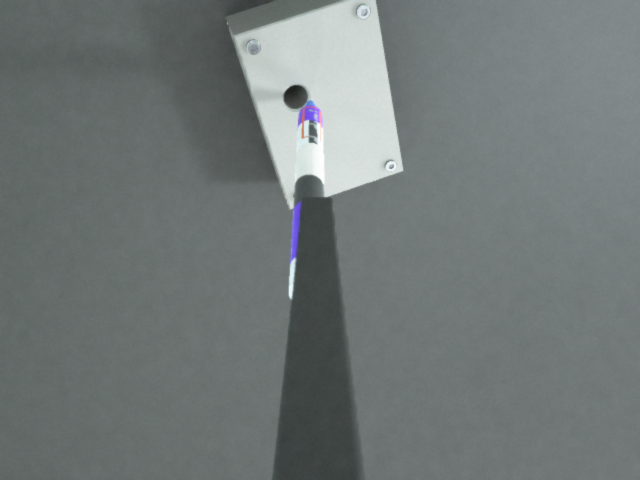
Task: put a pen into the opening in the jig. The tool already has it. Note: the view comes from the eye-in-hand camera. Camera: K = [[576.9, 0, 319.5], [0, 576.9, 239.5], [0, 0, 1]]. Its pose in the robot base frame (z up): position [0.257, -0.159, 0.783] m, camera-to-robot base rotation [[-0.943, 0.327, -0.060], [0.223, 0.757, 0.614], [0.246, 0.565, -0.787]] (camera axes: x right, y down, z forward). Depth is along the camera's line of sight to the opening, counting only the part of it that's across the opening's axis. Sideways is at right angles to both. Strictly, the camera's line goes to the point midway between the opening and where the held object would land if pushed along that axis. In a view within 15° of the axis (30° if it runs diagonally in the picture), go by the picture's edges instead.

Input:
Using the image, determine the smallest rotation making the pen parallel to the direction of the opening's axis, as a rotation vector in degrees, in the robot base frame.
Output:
[-3, -14, 0]

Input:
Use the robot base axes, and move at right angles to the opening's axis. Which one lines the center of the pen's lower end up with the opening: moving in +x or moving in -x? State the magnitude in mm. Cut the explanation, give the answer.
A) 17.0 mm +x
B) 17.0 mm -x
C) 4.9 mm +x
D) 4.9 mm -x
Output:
C

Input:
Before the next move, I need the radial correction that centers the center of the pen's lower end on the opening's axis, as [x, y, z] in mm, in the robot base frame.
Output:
[4.9, -1.1, 0.0]
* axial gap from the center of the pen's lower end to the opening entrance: 2.5 mm
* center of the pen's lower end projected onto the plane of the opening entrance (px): [309, 96]

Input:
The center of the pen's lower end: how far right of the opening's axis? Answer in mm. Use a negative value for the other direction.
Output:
4.5

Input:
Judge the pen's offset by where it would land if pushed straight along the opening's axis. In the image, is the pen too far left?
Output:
No

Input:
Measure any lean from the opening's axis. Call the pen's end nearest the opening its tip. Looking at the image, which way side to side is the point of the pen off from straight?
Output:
Right

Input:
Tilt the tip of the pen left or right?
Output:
Left
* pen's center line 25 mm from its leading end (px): [310, 127]
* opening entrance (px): [296, 97]
